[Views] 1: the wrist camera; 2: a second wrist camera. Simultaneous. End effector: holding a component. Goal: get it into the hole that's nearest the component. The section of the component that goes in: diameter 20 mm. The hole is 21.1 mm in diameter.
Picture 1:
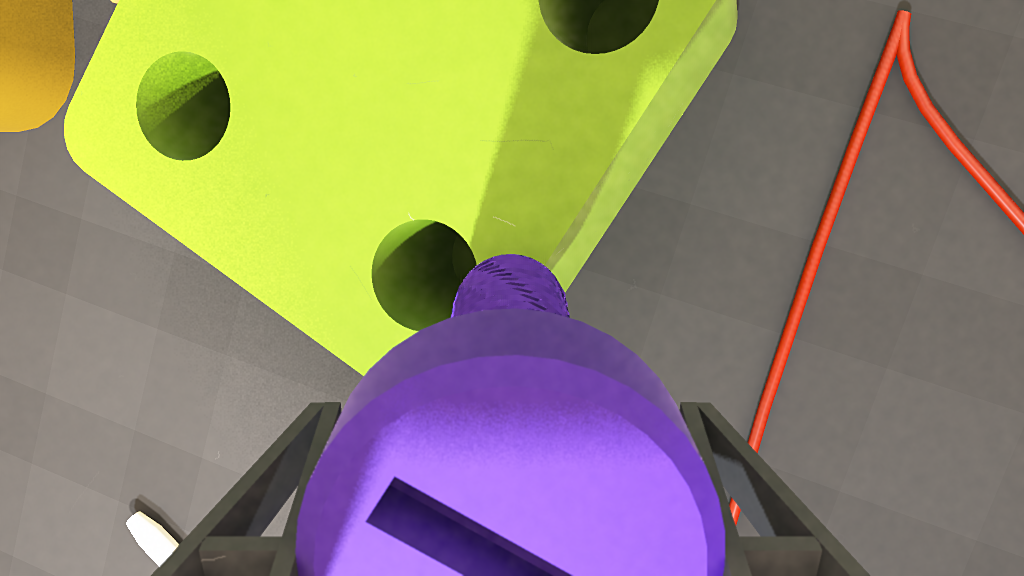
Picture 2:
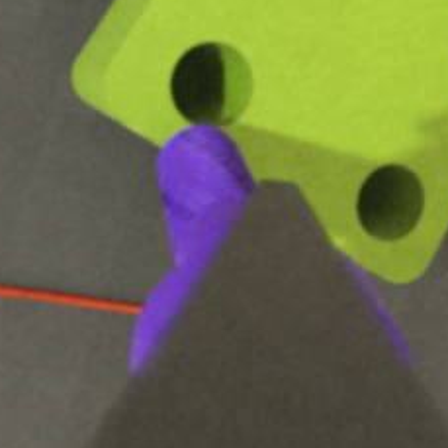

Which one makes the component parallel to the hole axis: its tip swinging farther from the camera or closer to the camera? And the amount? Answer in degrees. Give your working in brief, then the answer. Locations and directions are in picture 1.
Tip at (510,306)
50 mm back along its center line: (510,414)
If it were straight, that would be at (408,355)
The difference has a component of 70.2 px closer to the camera
At about 7.56 px/mm, that's 70.2 / 7.56 = 9.3 mm
Its rear end leans asin(9.3 / 50) = 11° that way, so its tip points farther from the camera
Answer: closer, 11 degrees

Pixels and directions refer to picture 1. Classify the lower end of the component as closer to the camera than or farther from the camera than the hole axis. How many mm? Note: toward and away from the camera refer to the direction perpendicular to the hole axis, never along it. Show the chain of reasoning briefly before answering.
Picture 1: tip at (510,306), hole at (424,276)
Picture 2: tip at (199,162), hole at (212,85)
Let g be the gap along the axis, d the offset away from picture 1's camera, and s the offset downward in picture 1
s ≈ 10.4 mm
In picture 1 it looks -13.3 mm out along the axis: 0.35 g + 0.93 d - 0.08 s = -13.3
In picture 2 it looks 0.0 mm out along the axis: 0.3 g - 0.48 d - 0.82 s = 0.0
Solving: g = 4.4 mm, d = -15.0 mm
Answer: closer, 15.0 mm

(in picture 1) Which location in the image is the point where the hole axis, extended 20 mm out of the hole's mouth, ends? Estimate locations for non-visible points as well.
(382,287)

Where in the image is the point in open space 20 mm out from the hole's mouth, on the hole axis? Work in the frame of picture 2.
(240,89)

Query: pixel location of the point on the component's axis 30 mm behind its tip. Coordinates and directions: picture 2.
(219,222)

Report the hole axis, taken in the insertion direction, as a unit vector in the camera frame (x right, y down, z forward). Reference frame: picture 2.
[-0.40, -0.04, 0.91]

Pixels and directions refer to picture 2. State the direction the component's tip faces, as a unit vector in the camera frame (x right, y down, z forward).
[-0.25, -0.29, 0.92]

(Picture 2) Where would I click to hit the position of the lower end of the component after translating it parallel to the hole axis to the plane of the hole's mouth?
(194,160)

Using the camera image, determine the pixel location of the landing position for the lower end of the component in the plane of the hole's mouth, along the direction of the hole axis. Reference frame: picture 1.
(516,303)

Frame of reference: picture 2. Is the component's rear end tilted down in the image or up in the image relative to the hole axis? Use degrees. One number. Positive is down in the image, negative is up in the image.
+17

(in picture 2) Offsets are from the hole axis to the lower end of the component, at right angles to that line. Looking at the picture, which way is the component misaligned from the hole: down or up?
Down

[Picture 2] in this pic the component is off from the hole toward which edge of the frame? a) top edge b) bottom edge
b
